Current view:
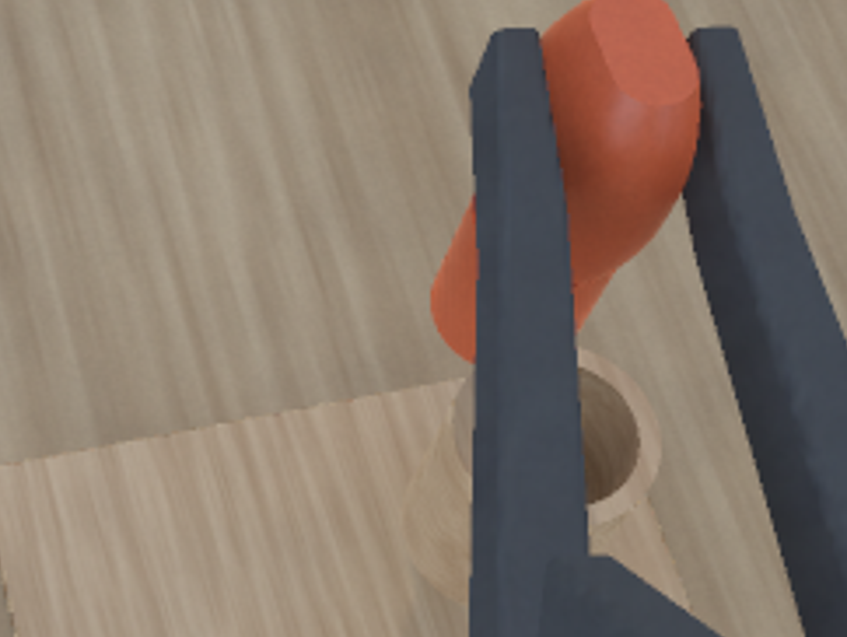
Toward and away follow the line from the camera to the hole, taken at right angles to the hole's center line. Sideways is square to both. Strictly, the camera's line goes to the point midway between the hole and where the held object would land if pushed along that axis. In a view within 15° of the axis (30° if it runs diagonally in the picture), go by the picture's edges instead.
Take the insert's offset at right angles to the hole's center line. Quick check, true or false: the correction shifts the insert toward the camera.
True

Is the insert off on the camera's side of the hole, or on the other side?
the other side

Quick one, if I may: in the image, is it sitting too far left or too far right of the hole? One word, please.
left
